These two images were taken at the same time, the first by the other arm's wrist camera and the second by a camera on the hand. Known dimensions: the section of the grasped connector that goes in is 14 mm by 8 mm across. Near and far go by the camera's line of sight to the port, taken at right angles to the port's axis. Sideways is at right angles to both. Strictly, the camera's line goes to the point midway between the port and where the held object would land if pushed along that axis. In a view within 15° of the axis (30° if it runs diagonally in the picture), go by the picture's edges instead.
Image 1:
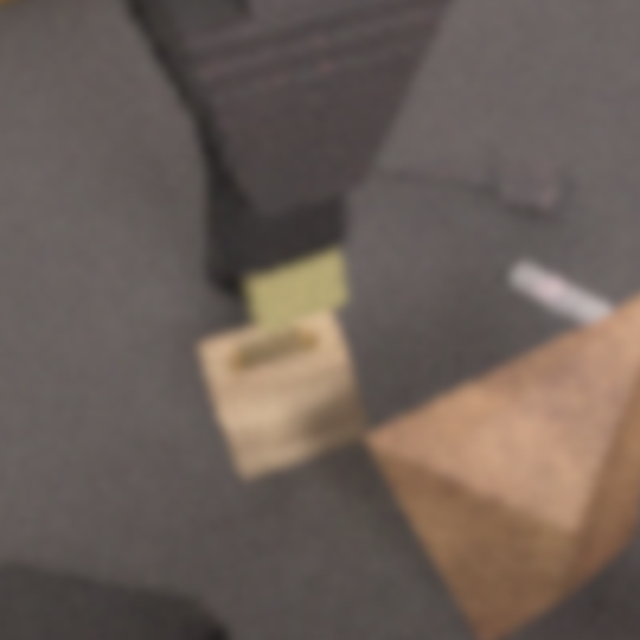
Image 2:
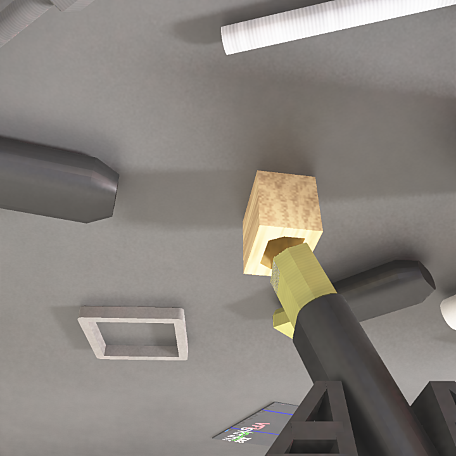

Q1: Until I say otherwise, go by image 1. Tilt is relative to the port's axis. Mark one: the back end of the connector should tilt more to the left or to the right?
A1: left
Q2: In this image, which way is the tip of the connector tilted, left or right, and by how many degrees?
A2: Left, 5 degrees
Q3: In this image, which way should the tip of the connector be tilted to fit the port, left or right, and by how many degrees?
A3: Right, 5 degrees
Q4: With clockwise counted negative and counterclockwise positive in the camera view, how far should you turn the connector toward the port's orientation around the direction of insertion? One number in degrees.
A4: -9°
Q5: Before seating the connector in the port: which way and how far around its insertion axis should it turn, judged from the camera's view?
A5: clockwise 9°
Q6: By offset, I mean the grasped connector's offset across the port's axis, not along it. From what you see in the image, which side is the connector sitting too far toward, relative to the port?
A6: The right
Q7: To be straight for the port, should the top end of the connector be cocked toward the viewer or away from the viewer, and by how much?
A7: Away from the viewer, 20°
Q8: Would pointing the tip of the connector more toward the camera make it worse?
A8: No
